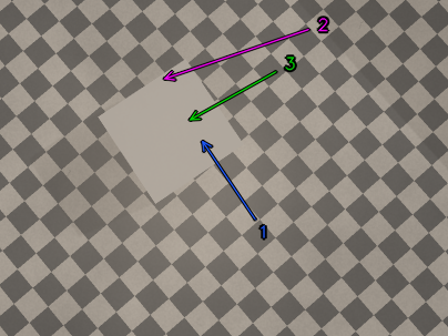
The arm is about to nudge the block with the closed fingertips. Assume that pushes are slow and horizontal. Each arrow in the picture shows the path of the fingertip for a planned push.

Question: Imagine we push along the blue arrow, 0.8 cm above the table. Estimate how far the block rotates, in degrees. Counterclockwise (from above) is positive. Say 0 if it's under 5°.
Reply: 33
